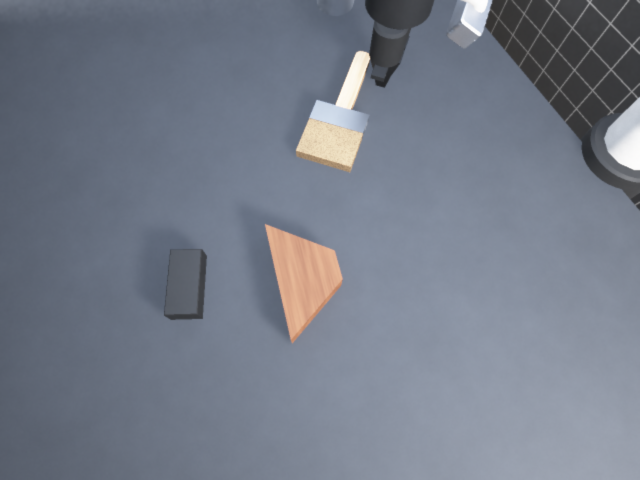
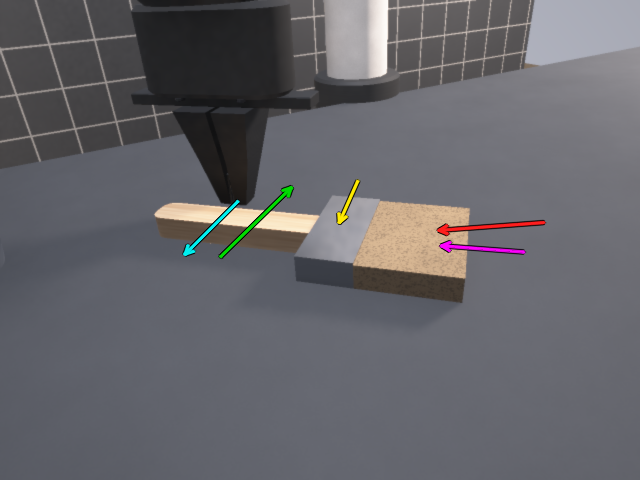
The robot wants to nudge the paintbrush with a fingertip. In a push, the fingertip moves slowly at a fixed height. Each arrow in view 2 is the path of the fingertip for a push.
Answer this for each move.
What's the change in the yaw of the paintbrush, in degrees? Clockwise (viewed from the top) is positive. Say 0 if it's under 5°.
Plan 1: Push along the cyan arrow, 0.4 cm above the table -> -26
